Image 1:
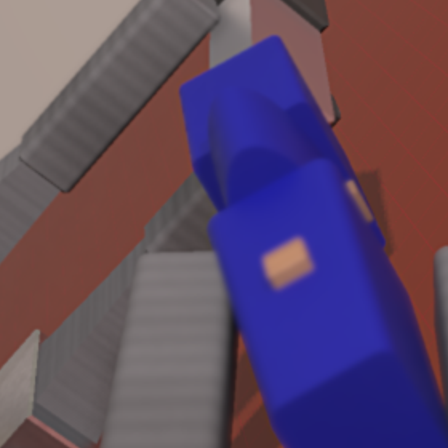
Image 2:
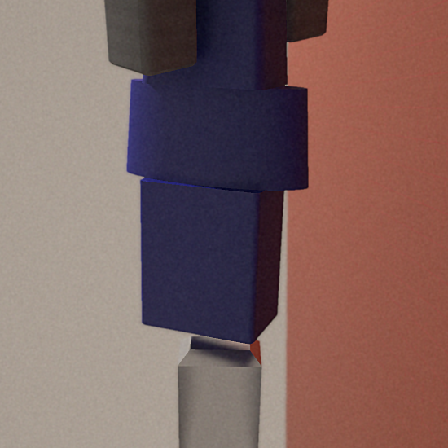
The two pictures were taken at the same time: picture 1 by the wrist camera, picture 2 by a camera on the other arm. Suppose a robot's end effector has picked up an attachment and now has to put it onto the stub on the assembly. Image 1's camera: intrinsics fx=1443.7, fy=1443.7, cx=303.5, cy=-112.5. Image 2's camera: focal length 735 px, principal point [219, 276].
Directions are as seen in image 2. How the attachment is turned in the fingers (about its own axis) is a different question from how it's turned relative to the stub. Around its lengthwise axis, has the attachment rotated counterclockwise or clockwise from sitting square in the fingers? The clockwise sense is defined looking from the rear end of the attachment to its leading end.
counterclockwise
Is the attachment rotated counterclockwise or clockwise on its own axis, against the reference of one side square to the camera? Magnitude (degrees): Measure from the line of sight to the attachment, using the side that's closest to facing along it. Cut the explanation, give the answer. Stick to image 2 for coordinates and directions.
21.4° clockwise
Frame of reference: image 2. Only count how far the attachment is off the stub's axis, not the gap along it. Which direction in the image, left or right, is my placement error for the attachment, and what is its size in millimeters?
Left, 1.6 mm
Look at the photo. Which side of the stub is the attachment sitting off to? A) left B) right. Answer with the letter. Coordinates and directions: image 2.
A
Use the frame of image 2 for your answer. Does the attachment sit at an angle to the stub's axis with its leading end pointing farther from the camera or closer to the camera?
closer
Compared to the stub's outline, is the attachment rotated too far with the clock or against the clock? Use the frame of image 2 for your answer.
with
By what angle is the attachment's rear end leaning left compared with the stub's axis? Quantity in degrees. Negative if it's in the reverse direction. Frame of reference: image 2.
-0.8
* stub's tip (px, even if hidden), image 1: [272, 117]
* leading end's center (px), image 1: [264, 124]
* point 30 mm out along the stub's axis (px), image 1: [281, 240]
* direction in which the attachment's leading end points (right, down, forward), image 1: [-0.14, -0.20, 0.97]
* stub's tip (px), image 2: [220, 343]
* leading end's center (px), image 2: [210, 319]
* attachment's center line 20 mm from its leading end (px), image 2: [213, 203]
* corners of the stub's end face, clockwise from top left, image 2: [191, 335], [249, 336], [250, 350], [189, 349]
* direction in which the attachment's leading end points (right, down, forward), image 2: [-0.03, 0.94, 0.33]
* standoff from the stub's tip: 4.4 mm
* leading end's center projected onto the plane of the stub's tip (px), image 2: [210, 342]
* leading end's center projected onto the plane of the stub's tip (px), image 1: [263, 109]
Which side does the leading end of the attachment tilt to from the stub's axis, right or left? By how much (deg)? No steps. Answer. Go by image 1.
5.5° left
